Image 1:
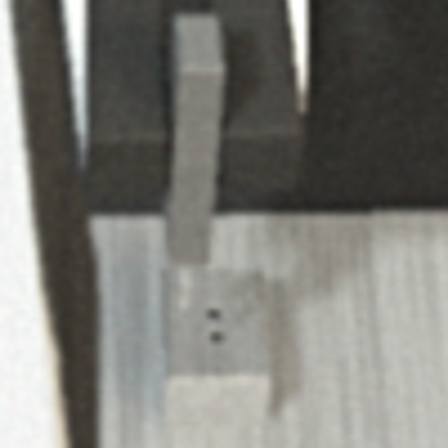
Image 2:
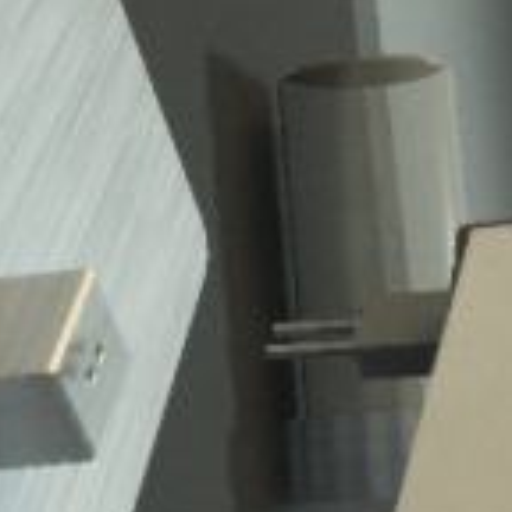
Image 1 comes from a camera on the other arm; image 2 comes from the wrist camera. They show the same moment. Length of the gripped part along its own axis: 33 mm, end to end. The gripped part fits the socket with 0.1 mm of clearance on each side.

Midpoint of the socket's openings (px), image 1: (215, 323)
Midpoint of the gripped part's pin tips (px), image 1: (182, 294)
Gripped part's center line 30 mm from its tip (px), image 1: (197, 62)
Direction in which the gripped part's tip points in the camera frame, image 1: [-0.02, 0.66, 0.75]
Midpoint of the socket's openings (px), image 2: (95, 363)
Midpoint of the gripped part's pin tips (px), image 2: (271, 341)
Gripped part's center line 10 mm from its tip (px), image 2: (391, 335)
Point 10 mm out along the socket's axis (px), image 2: (221, 350)
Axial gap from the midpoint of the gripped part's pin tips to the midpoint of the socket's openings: 12 mm
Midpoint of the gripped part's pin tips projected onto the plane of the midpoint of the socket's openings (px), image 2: (123, 356)
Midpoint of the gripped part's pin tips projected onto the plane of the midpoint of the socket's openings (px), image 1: (180, 366)
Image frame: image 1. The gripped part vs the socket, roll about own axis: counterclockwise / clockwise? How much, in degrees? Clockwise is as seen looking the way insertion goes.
Can't tell exactly from this view: somewhere between 16 degrees clockwise and 13 degrees counterclockwise. I'd look again from closer, or from another side.
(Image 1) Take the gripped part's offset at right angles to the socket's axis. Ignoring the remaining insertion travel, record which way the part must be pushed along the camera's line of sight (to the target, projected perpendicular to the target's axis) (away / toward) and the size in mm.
Away, 5 mm
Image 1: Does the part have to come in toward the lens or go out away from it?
out
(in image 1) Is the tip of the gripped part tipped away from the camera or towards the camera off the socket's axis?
Towards
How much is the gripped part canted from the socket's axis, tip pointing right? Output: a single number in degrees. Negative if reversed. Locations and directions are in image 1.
-1
